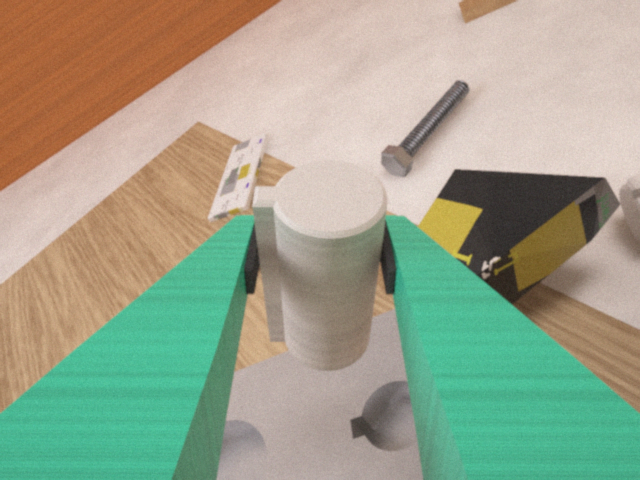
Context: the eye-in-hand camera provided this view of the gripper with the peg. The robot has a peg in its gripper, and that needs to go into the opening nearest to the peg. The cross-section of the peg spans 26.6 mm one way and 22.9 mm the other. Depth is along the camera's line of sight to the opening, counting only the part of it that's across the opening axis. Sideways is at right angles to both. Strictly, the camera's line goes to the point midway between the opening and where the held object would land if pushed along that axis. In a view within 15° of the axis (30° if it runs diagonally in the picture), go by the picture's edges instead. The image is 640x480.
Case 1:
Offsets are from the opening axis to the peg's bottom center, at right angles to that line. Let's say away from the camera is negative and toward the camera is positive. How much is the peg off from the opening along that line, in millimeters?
-1.1 mm
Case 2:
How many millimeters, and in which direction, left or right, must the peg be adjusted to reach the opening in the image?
1.0 mm, right
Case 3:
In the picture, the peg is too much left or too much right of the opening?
Too much left
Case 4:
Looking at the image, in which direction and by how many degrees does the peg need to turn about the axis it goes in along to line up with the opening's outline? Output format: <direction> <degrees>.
counterclockwise 6.7
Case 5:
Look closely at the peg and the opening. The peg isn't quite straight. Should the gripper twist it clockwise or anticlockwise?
anticlockwise
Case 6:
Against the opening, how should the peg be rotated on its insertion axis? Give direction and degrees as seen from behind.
Anticlockwise 6.7°
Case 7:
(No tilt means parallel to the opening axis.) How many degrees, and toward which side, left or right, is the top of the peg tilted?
20.7 degrees, right
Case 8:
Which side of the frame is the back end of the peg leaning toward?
Right
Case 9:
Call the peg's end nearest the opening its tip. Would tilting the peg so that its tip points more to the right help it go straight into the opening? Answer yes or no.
yes
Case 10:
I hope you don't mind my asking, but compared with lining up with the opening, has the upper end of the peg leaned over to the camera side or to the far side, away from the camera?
Camera side
